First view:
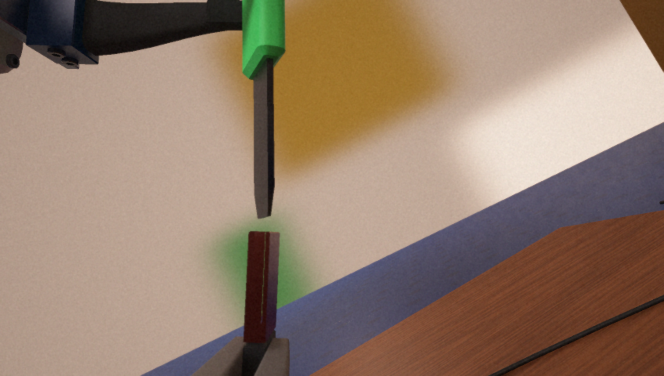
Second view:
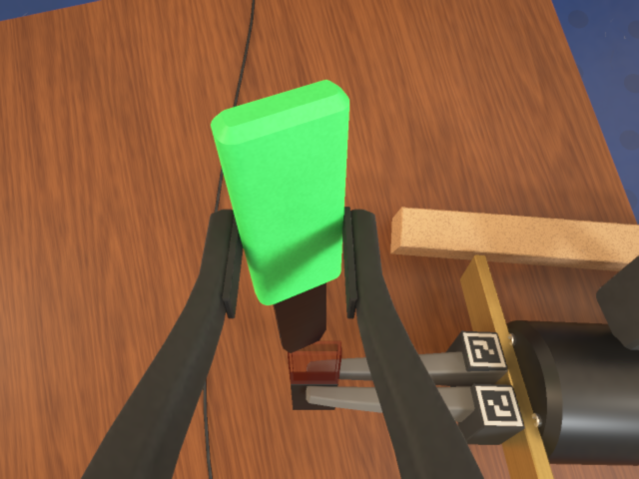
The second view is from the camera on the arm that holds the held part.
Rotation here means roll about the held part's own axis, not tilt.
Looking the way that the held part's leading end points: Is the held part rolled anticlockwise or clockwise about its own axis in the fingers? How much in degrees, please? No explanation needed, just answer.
anticlockwise, 24.4 degrees
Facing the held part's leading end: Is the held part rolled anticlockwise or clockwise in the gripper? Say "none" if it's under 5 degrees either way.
clockwise
